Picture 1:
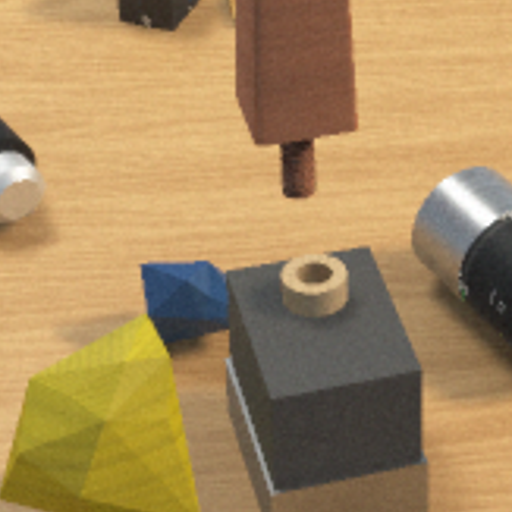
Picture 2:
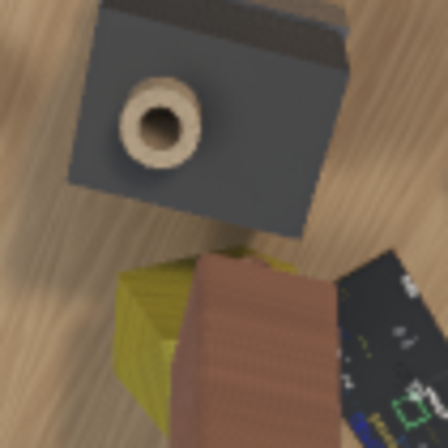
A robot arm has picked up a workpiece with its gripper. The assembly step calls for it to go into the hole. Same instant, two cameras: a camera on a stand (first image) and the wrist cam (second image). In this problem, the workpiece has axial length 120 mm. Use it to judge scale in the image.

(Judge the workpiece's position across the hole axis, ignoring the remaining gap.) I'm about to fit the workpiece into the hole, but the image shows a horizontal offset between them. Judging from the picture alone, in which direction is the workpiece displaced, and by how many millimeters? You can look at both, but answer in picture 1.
Left, 3.0 mm.
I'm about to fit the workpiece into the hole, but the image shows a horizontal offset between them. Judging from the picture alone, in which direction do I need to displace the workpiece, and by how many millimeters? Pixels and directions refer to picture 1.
Right, 3.0 mm.
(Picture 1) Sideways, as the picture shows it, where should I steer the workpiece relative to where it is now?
Further right
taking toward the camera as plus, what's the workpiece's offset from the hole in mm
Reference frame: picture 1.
+22.0 mm
